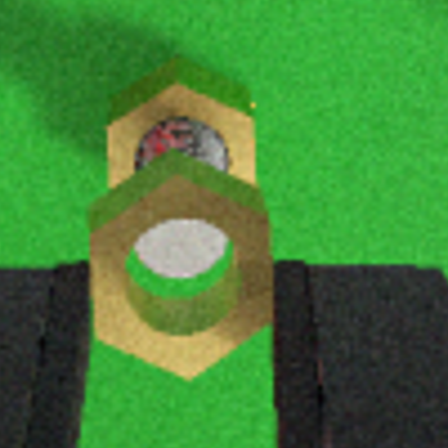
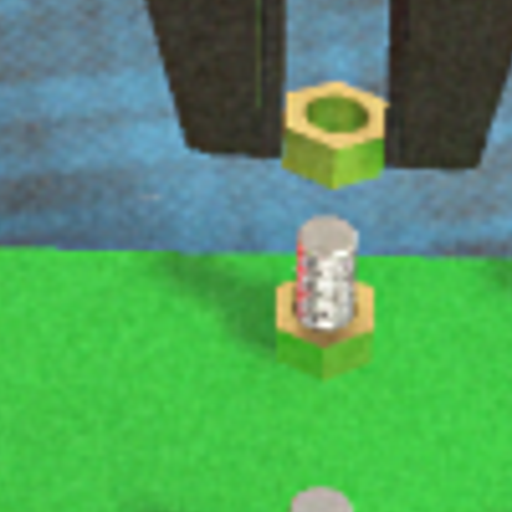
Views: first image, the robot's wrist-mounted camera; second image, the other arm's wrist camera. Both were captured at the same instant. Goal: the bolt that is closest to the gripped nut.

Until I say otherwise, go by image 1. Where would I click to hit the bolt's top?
[178, 236]
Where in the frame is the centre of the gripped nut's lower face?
[177, 243]
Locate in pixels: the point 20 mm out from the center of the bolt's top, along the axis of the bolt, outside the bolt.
[170, 433]
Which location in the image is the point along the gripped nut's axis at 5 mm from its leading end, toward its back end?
[182, 276]
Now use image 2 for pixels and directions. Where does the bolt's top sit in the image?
[326, 236]
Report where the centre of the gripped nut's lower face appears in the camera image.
[331, 157]
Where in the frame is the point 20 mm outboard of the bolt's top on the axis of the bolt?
[330, 83]
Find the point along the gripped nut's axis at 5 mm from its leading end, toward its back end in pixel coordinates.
[337, 115]
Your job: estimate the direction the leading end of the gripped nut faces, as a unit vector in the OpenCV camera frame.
[-0.06, 0.77, 0.63]
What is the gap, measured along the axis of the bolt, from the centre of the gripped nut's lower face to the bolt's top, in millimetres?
7
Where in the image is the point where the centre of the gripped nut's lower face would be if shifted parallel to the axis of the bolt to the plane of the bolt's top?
[330, 211]
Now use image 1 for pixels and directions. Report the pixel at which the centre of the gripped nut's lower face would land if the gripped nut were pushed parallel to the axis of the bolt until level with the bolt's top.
[180, 183]
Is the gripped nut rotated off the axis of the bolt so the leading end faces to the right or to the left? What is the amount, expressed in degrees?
4.0 deg left
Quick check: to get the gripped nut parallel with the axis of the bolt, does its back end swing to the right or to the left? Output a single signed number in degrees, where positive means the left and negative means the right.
4.0
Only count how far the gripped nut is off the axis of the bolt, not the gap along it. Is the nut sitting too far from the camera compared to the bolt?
No
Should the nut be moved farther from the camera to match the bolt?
Yes
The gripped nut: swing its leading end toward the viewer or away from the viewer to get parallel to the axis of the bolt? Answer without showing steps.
Toward
